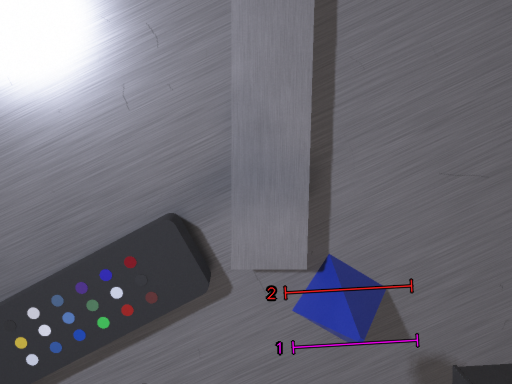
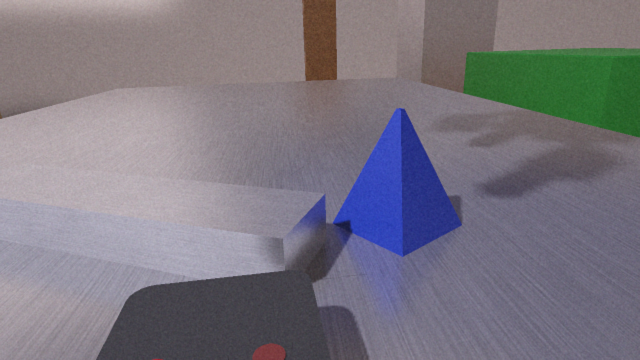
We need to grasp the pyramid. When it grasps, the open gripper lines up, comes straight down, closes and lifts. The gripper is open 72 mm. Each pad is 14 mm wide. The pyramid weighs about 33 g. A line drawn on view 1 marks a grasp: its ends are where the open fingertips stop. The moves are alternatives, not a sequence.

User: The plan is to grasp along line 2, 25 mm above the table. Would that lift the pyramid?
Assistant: No

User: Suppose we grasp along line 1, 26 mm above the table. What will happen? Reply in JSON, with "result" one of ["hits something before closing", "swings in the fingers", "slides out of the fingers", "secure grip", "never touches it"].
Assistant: {"result": "slides out of the fingers"}
